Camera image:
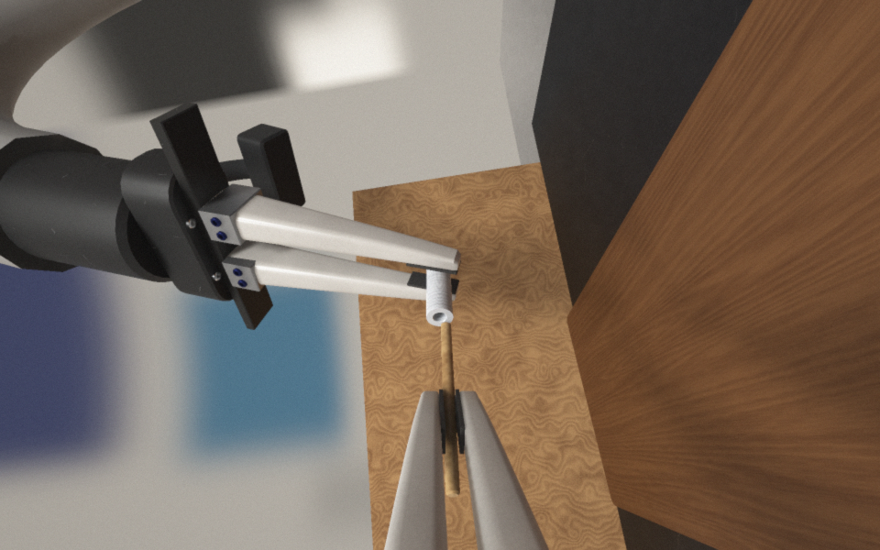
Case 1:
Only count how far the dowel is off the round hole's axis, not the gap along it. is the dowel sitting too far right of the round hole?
yes
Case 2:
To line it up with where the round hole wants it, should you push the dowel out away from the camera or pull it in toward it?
Pull in
